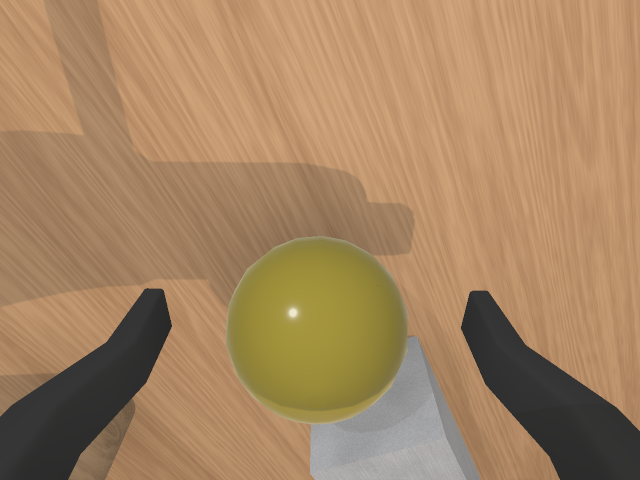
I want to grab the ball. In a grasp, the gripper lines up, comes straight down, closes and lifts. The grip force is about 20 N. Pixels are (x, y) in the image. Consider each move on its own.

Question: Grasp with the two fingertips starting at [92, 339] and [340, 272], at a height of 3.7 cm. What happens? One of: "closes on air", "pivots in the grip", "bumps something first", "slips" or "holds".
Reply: bumps something first

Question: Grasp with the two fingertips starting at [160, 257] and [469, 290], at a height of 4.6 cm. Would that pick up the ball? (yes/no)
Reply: no
